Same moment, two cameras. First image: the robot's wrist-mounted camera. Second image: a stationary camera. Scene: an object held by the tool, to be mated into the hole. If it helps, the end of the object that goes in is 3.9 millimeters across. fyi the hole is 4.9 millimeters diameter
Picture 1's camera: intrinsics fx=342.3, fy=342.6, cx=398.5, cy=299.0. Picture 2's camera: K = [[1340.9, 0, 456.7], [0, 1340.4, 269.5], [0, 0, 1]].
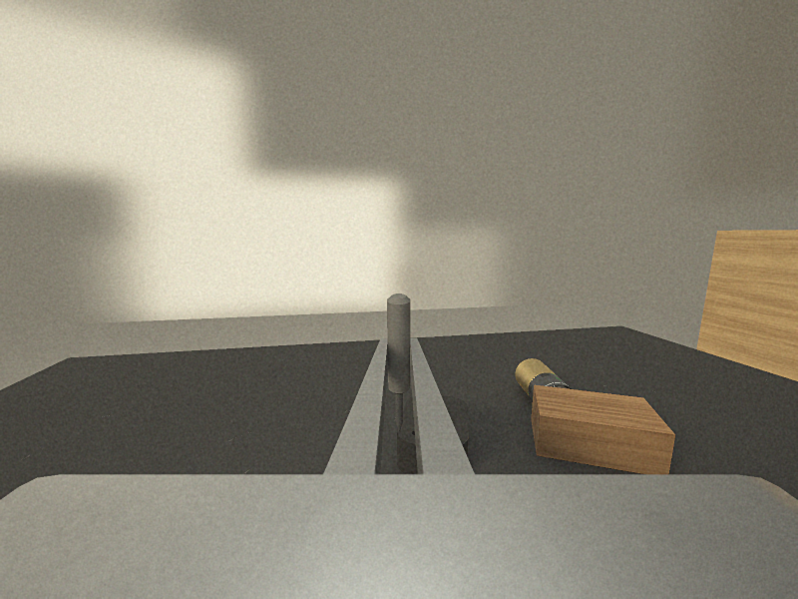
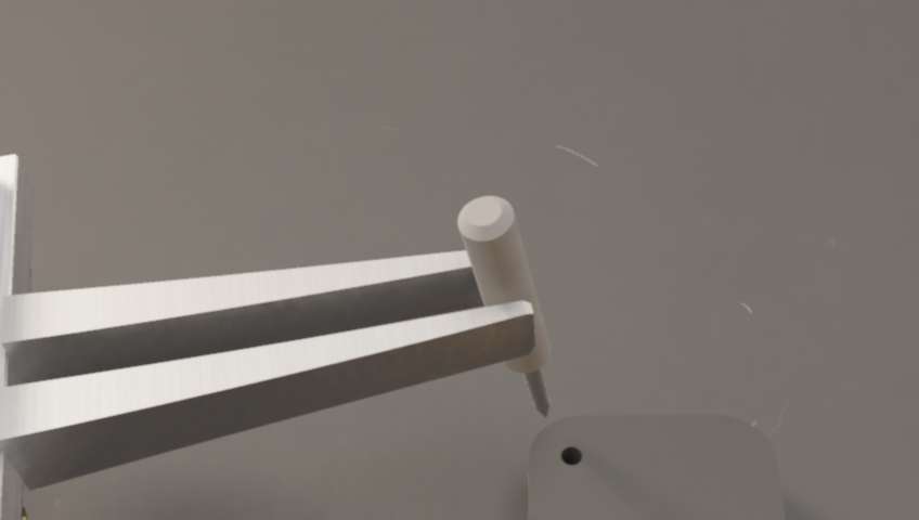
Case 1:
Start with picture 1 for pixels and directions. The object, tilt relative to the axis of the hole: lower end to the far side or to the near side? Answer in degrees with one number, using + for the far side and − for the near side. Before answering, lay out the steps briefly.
Lower end at (399, 430)
50 mm back along its center line: (398, 347)
If it were straight, that would be at (399, 340)
The difference has a component of 5.6 px to the near side
At about 0.65 px/mm, that's 5.6 / 0.65 = 8.6 mm
Its top leans asin(8.6 / 50) = 10° that way, so its lower end points to the far side
So: 10
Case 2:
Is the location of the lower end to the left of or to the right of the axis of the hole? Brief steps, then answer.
Lower end at (399, 430), hole at (416, 433)
Gap along the axis ≈ 3.9 mm
Pushed straight in, it lands at (399, 437)
Its miss has a component of 16.8 px left
Scale that way ≈ 1.86 px/mm
Offset = 16.8 / 1.86 = 9.0 mm
So: left
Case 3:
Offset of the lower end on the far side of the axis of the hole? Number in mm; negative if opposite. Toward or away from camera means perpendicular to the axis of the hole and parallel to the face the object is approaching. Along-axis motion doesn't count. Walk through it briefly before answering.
Picture 1: lower end at (399, 430), hole at (416, 433)
Picture 2: lower end at (545, 416), hole at (571, 456)
Let g be the gap along the axis, d the offset away from picture 1's camera, and s the offset to the right in picture 1
s ≈ -9.1 mm
In picture 1 it looks 0.8 mm out along the axis: 0.85 g + 0.53 d + 0.01 s = 0.8
In picture 2 it looks -6.5 mm across the axis (right is positive): 0.97 d + 0.24 s = -6.5
Solving: g = 3.8 mm, d = -4.4 mm
So: -4.4
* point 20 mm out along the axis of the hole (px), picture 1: (416, 398)
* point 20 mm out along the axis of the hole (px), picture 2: (574, 409)
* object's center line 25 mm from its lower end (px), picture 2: (528, 358)
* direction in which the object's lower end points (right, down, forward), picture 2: [0.20, 0.59, 0.78]
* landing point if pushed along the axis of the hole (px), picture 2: (545, 425)
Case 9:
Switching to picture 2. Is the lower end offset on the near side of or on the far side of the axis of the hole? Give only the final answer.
far side
